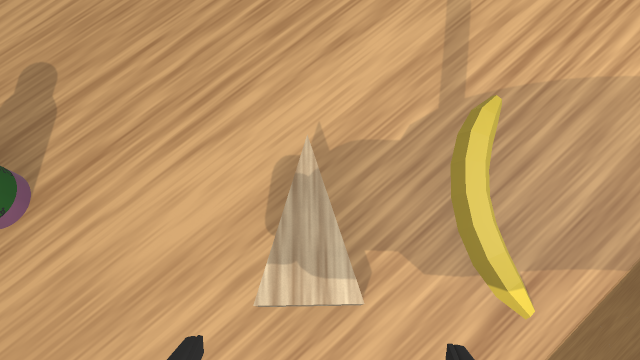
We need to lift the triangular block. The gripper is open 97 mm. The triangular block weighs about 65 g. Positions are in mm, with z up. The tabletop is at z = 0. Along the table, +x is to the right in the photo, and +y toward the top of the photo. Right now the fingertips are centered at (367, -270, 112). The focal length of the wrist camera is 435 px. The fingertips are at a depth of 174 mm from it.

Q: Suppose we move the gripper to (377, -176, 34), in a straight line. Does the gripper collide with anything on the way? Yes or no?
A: No
